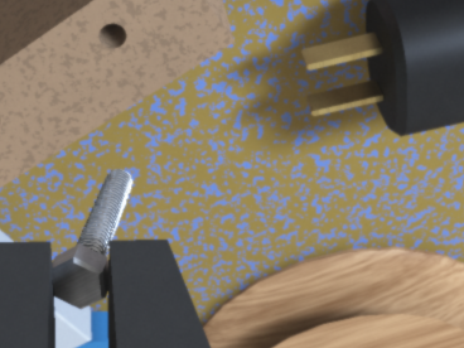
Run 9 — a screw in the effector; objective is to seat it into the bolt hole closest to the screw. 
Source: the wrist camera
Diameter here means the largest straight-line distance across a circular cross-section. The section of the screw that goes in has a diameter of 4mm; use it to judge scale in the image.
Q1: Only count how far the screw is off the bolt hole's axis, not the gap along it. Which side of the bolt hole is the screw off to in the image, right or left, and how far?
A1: Left, 1 mm
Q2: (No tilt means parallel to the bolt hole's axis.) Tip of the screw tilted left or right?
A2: Right
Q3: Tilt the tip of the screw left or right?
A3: Left
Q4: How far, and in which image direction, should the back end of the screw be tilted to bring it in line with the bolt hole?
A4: 12° to the right
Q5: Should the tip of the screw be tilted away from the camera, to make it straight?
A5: No
